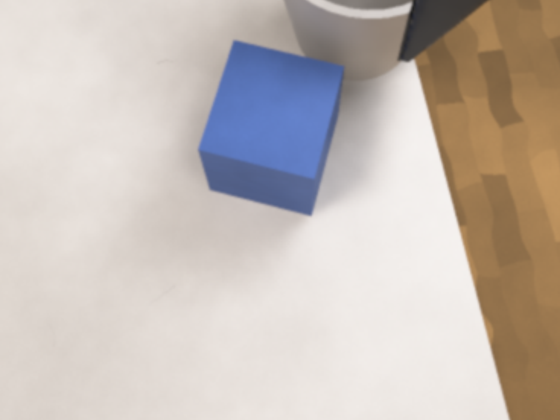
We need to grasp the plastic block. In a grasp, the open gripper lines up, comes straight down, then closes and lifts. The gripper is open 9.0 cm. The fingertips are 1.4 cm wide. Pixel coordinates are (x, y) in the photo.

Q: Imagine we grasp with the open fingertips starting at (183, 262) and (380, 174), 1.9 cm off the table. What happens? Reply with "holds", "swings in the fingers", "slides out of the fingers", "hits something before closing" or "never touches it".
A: slides out of the fingers
